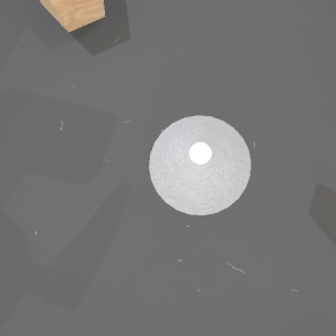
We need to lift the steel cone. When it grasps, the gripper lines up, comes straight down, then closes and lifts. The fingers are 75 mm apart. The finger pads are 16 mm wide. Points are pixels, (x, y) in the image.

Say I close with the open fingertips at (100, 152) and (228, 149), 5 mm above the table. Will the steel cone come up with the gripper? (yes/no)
no
